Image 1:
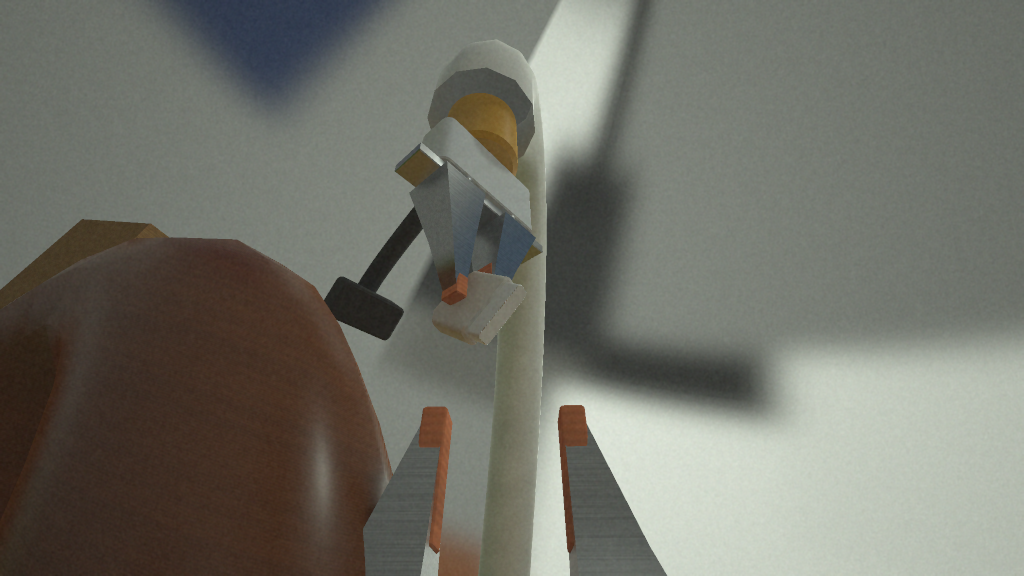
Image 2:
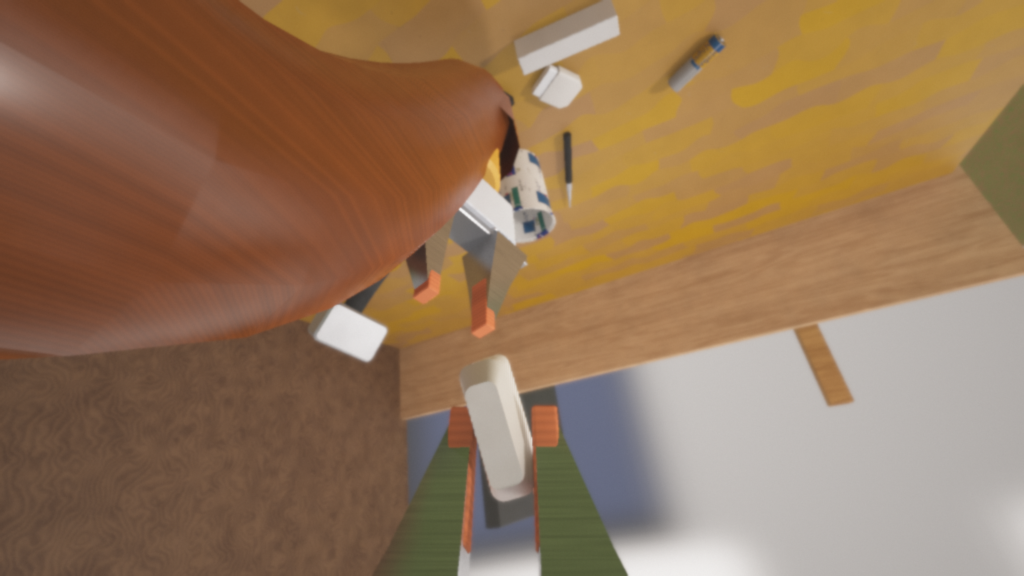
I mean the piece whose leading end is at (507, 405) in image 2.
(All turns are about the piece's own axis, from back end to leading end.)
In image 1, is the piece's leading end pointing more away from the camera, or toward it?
Toward
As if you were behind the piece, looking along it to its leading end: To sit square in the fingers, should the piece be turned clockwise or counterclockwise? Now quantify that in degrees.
Clockwise, 16°
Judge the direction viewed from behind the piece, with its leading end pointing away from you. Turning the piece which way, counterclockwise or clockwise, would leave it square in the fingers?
Clockwise
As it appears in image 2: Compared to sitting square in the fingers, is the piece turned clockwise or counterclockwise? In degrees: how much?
Counterclockwise, 16°
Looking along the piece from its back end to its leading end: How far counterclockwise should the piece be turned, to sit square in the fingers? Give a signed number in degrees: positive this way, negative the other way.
-16
